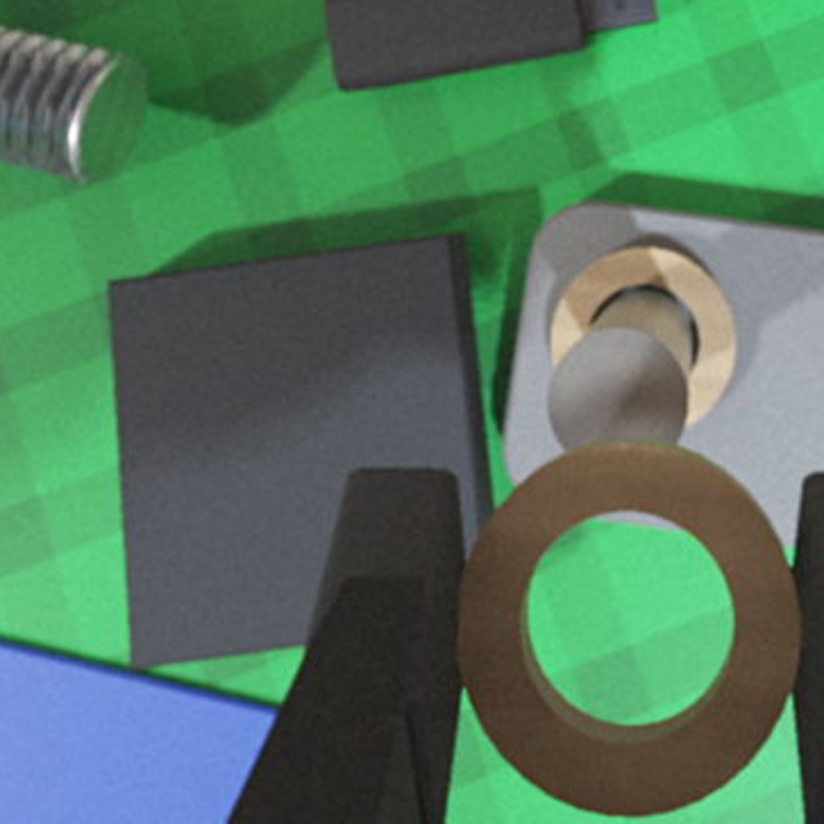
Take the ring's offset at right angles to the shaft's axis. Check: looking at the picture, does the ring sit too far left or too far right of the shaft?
Too far right
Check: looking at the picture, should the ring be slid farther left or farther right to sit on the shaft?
Farther left
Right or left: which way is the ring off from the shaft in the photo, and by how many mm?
Right, 2.4 mm
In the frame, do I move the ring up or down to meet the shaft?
up
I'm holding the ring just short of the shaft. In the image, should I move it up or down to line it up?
up
